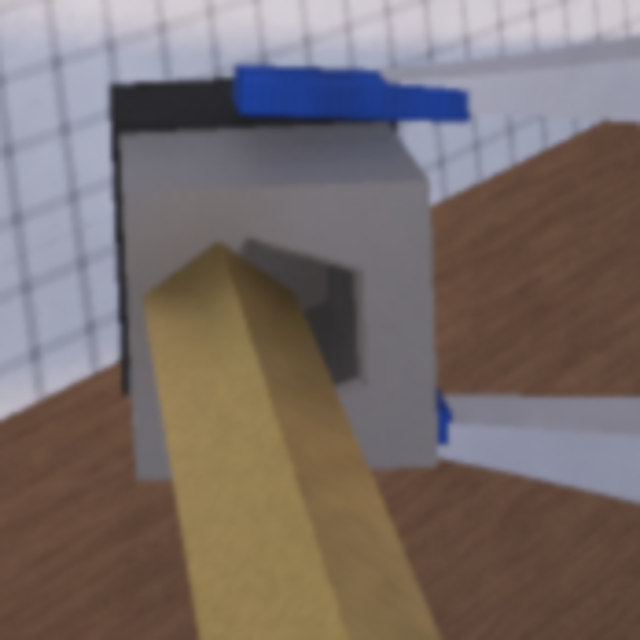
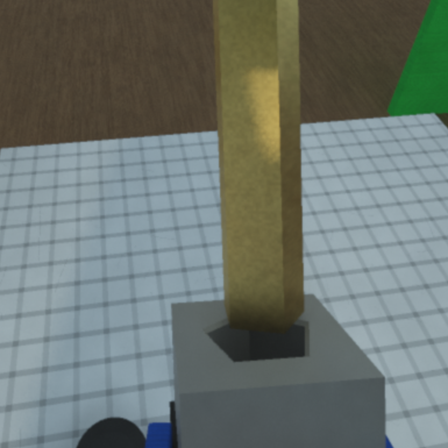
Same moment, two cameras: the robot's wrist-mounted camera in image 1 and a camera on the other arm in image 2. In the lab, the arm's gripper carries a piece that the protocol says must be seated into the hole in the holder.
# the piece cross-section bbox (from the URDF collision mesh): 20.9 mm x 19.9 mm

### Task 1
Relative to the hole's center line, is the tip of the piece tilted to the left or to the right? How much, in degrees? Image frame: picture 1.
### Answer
2° left
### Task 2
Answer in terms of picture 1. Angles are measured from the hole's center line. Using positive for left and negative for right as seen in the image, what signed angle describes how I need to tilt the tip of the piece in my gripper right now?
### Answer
-2°
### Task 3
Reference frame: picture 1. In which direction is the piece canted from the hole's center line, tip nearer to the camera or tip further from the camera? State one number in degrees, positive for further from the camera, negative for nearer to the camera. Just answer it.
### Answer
-1
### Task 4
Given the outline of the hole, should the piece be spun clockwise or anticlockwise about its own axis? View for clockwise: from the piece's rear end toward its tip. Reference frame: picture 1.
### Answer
Anticlockwise
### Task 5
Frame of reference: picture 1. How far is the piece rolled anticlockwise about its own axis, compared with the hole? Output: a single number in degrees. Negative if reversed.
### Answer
-20
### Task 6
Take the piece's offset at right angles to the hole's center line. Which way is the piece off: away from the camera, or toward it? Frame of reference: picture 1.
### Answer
toward
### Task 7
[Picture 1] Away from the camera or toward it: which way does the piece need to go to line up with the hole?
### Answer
away
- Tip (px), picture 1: (218, 318)
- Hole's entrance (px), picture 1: (282, 331)
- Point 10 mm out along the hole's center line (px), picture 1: (291, 362)
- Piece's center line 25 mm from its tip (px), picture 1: (243, 404)
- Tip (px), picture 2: (261, 313)
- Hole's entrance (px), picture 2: (259, 333)
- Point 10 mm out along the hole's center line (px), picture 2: (258, 292)
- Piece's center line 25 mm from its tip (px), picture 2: (258, 218)
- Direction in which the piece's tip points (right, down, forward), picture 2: [0.04, 0.99, 0.10]
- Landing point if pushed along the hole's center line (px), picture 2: (261, 316)
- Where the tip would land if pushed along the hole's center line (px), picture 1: (218, 316)
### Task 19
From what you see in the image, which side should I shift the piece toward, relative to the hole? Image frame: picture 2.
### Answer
The left
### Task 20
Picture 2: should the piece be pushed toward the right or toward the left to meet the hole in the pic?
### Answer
toward the left
